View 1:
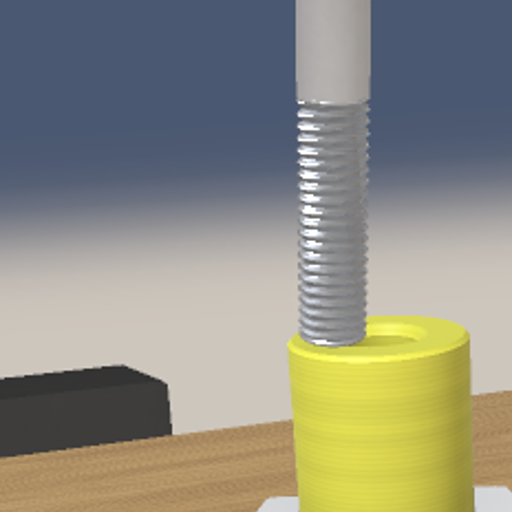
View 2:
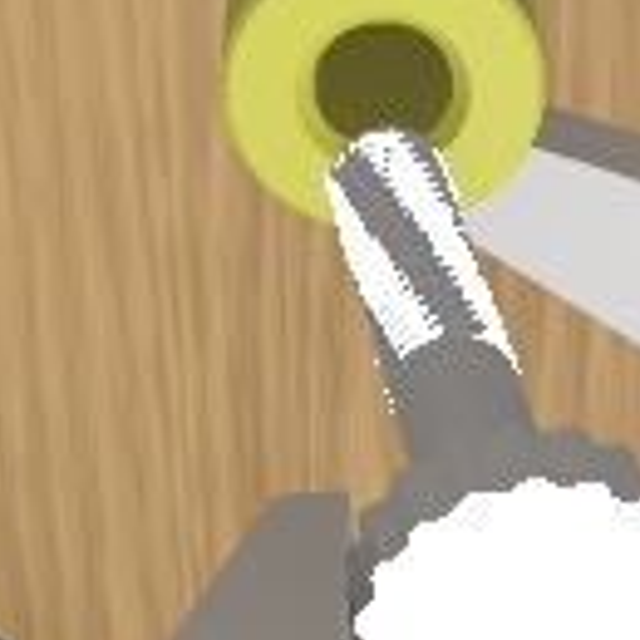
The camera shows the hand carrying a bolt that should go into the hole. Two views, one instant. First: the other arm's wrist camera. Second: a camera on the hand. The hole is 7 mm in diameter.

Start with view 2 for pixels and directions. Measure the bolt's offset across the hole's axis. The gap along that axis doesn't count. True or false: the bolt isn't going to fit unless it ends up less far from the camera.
True
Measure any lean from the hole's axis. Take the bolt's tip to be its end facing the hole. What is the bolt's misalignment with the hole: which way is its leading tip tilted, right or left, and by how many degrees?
Left, 8 degrees
